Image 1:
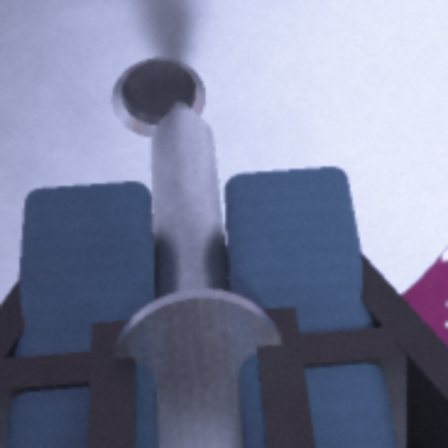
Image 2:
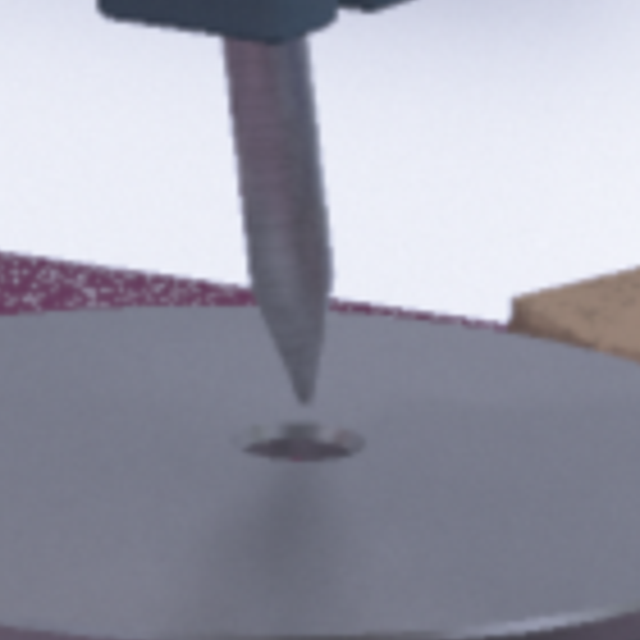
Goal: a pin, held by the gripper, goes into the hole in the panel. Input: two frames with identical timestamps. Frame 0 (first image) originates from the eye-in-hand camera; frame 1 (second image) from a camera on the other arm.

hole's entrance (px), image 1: (159, 98)
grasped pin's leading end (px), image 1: (179, 105)
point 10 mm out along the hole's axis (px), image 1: (161, 174)
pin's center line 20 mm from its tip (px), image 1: (187, 223)
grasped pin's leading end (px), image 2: (306, 404)
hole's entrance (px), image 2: (298, 441)
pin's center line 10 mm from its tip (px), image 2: (286, 224)
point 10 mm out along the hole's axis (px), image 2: (309, 263)
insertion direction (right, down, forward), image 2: [-0.10, 0.98, 0.17]
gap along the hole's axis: 1.7 mm
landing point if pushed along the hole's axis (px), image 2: (304, 433)
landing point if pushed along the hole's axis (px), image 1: (178, 93)

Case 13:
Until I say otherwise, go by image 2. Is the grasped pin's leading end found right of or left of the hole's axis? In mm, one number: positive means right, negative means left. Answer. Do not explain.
0.3

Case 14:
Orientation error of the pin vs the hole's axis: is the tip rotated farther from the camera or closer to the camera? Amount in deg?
5° closer

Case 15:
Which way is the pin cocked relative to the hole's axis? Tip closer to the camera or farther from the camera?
closer

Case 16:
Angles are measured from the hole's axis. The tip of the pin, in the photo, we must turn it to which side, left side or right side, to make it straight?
left

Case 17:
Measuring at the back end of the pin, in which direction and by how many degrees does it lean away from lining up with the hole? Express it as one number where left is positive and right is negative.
+10°

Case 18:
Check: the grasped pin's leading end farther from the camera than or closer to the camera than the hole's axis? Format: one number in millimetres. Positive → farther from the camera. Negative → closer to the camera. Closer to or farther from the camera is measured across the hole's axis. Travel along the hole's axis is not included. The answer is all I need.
1.5

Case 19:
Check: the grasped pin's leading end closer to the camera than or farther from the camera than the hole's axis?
farther

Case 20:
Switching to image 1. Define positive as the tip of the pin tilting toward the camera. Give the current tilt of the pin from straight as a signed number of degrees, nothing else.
-11
